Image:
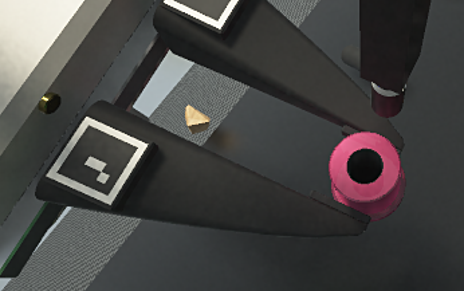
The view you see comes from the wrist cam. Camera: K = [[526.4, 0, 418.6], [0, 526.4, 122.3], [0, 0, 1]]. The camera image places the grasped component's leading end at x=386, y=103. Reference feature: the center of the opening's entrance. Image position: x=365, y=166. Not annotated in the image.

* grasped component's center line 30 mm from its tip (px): x=394, y=33
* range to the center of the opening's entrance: 12.6 cm
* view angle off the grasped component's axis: 24°
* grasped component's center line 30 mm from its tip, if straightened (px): x=385, y=44
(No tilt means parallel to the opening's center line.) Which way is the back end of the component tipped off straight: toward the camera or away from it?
The back end is tipped away from the camera.
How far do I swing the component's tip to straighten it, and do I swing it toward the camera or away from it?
4°, away from the camera
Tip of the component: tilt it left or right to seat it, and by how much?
Right by 3°
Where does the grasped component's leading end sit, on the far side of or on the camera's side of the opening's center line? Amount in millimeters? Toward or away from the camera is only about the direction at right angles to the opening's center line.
far side, 12 mm
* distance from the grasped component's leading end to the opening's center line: 13 mm
